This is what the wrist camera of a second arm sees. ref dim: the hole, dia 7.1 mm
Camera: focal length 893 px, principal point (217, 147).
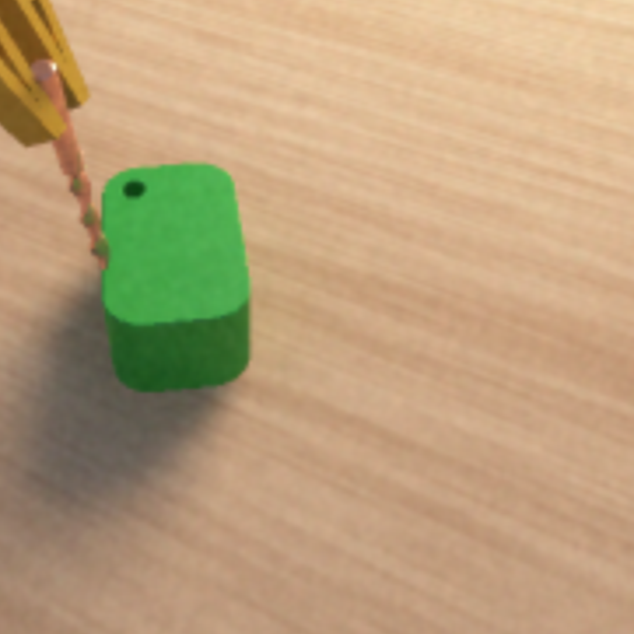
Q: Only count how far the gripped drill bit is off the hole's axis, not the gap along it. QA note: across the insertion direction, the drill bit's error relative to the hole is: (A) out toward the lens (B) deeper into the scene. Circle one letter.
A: A
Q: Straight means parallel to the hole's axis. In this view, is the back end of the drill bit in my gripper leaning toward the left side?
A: Yes
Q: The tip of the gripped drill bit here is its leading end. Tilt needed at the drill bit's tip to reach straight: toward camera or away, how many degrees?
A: Toward, 11°
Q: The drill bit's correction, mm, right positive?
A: 11.6 mm
